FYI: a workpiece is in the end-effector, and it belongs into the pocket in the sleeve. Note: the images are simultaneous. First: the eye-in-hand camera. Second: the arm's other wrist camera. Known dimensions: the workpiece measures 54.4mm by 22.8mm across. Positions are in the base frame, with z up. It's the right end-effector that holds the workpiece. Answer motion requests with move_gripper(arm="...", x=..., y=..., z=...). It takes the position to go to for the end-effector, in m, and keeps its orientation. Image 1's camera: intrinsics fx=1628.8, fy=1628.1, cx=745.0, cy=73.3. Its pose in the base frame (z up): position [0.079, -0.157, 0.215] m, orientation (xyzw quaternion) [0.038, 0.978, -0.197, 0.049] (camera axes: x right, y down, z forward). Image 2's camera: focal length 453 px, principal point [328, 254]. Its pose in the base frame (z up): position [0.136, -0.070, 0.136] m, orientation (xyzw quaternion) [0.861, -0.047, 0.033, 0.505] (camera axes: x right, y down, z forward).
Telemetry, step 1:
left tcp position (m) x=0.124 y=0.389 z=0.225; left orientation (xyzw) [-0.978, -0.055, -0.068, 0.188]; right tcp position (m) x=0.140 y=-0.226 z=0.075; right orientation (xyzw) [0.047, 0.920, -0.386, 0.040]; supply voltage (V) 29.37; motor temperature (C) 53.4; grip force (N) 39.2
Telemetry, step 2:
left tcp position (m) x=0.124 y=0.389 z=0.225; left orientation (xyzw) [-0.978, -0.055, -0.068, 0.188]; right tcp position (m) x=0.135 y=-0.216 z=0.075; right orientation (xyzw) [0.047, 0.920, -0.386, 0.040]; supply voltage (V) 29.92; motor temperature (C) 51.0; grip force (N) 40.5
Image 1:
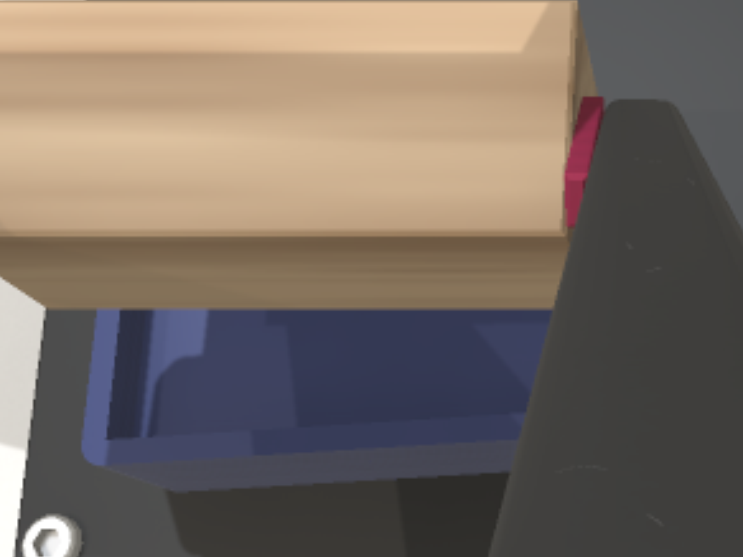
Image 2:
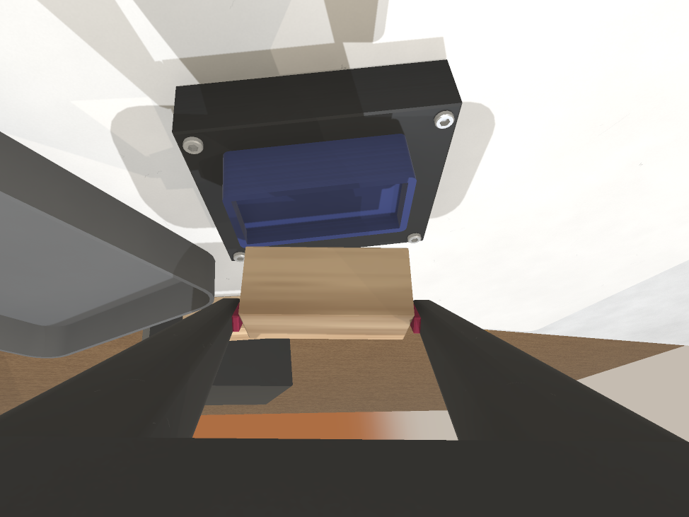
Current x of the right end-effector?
0.135 m
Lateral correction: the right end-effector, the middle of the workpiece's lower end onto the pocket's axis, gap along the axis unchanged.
move_gripper(arm="right", x=0.135, y=-0.211, z=0.075)
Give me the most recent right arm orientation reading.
[0.047, 0.920, -0.386, 0.040]
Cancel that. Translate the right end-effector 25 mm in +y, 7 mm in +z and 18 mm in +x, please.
move_gripper(arm="right", x=0.153, y=-0.191, z=0.082)
